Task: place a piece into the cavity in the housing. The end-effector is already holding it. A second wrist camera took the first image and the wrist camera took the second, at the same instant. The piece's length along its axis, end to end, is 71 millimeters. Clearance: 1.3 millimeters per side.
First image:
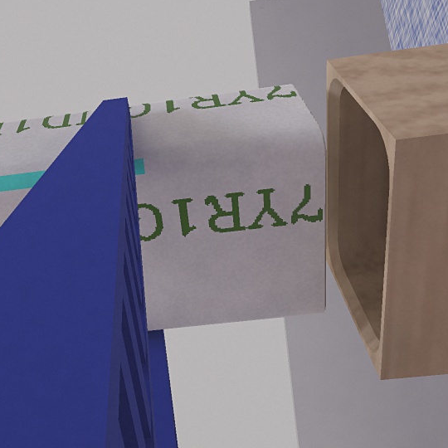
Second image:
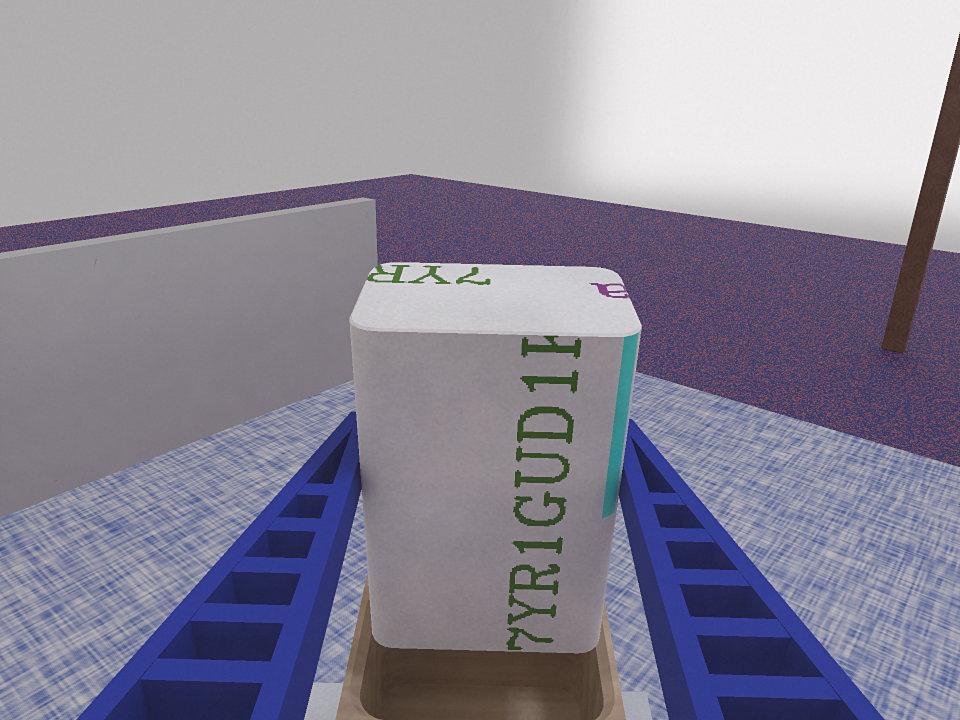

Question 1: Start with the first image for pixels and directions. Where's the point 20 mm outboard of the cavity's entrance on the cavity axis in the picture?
x=259, y=224

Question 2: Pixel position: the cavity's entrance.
x=352, y=213

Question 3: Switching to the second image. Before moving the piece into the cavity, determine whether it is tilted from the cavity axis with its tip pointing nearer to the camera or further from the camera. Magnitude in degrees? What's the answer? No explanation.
0°

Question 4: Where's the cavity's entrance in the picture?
x=482, y=646

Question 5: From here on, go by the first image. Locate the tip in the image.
x=307, y=197

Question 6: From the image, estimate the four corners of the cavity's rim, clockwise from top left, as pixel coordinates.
x=330, y=79, x=387, y=148, x=375, y=355, x=329, y=257

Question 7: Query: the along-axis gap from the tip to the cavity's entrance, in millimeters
8 mm

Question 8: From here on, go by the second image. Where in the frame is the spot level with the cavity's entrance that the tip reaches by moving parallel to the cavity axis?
x=485, y=619

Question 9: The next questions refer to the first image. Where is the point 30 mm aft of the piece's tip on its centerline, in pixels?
x=176, y=212

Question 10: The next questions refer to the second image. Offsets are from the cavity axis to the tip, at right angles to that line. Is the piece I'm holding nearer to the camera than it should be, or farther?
It's farther than it should be.

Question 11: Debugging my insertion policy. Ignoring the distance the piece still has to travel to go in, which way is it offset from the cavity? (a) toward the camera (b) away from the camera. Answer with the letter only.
b

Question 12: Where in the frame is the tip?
x=486, y=594

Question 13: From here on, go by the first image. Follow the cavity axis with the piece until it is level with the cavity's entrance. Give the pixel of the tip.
x=341, y=193

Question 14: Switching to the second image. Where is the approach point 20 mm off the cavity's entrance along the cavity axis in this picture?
x=484, y=577
